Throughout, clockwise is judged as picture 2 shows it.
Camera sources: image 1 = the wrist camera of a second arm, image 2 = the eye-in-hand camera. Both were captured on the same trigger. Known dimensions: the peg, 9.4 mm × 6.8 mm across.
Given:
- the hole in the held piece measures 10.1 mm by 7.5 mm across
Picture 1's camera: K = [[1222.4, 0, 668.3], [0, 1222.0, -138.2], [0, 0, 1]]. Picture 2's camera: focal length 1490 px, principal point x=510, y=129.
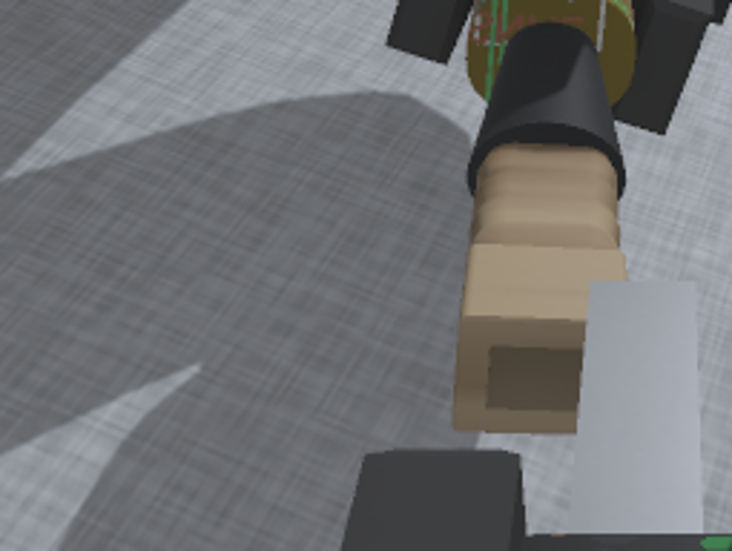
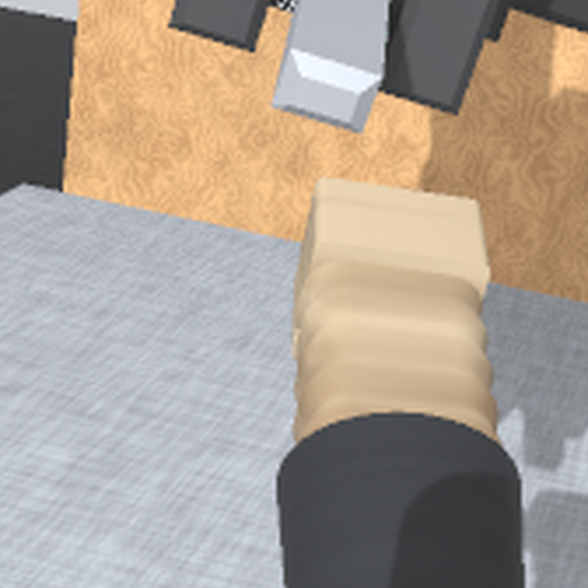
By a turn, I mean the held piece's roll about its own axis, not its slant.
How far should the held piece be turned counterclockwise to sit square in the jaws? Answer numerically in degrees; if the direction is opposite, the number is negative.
13

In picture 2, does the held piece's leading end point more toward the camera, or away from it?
Away
